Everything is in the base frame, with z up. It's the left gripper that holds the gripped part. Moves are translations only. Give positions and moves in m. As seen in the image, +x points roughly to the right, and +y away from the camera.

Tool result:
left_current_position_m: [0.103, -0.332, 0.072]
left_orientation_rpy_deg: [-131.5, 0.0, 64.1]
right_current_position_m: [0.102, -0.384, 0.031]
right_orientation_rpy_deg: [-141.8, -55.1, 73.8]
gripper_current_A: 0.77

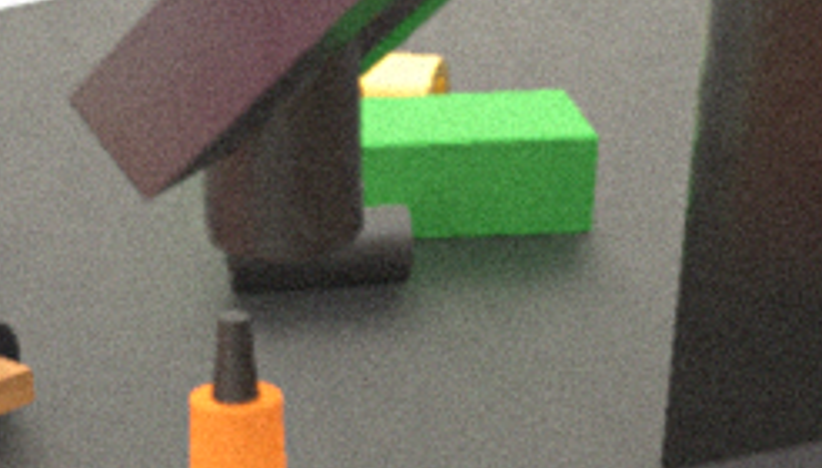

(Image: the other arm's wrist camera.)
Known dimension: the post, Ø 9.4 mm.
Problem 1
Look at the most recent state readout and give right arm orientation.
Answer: [-141.8, -55.1, 73.8]
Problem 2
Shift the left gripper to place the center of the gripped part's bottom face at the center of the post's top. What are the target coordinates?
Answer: [0.098, -0.327, 0.063]
